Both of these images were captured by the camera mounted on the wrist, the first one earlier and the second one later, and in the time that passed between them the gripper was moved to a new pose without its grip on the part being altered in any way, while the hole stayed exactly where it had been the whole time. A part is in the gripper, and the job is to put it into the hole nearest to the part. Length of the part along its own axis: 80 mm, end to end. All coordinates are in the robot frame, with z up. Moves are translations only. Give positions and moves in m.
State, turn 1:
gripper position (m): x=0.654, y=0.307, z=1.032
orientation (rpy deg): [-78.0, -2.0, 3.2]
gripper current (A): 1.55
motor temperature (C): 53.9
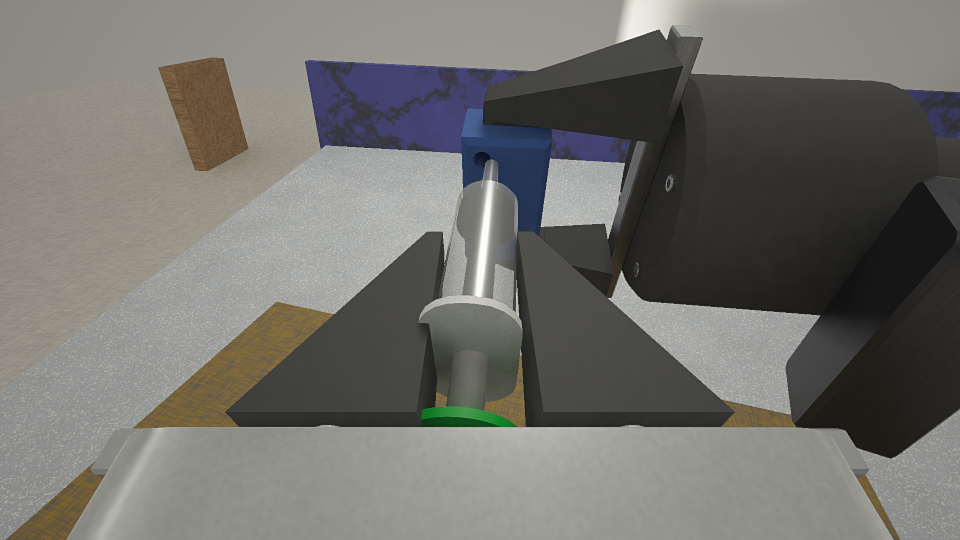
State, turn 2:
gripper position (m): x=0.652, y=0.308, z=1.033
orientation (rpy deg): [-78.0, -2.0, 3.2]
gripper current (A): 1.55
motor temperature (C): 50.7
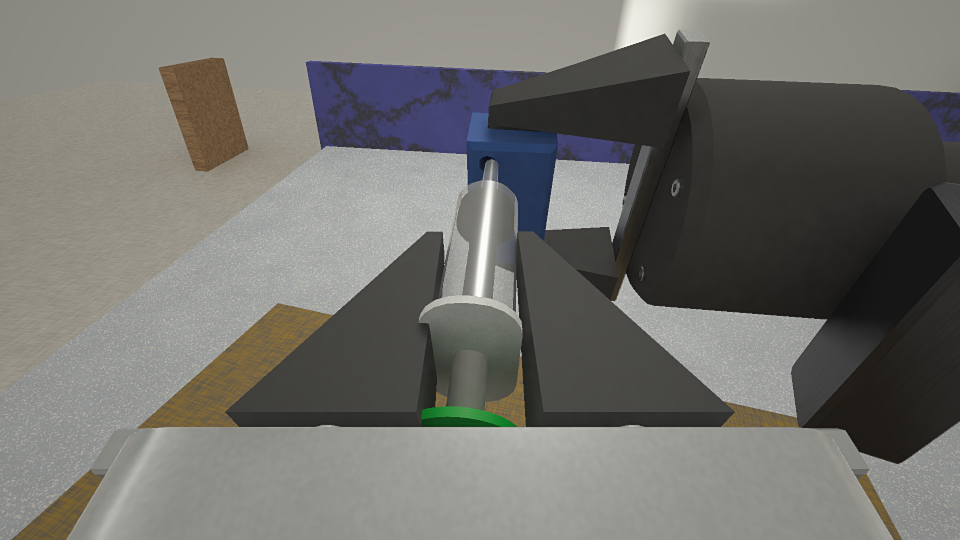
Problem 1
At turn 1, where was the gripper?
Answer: x=0.654, y=0.307, z=1.032

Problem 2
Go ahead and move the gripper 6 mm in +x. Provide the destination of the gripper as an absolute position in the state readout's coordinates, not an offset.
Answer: x=0.658, y=0.308, z=1.033
